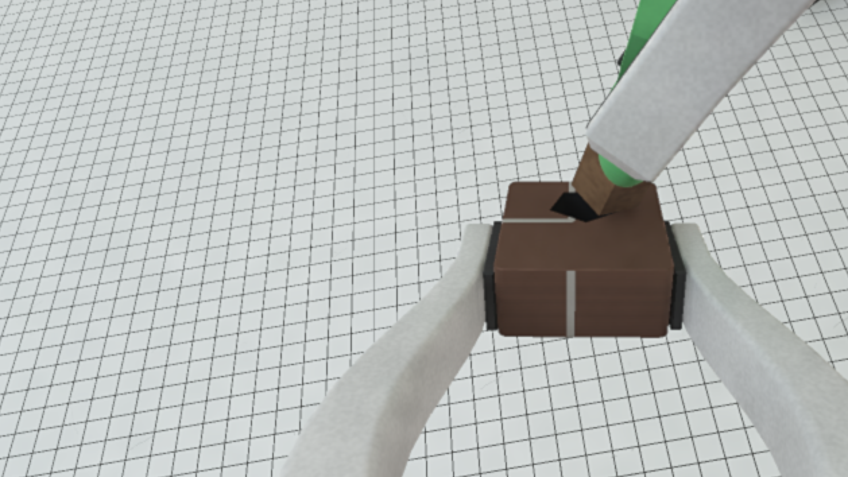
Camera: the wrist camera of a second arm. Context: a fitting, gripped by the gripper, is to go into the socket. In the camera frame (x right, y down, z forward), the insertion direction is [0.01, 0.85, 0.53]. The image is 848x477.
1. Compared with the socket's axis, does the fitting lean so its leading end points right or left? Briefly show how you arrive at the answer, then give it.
Leading end at x=606, y=188
10 mm back along its center line: x=619, y=159
If it were straight, that would be at x=607, y=145
The difference has a component of 12.6 px right
At about 4.82 px/mm, that's 12.6 / 4.82 = 2.6 mm
Its tail end leans asin(2.6 / 10) = 15° that way, so its leading end points left
=> left
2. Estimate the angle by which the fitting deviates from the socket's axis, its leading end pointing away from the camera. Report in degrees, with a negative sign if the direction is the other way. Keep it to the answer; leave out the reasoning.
+26
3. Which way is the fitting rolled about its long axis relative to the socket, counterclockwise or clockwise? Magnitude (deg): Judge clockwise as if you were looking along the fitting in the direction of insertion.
9 degrees clockwise
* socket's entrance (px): x=585, y=205
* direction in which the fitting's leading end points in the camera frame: [-0.24, 0.50, 0.83]
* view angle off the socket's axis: 64 degrees
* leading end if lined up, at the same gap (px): x=585, y=189
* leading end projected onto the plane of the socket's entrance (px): x=605, y=204
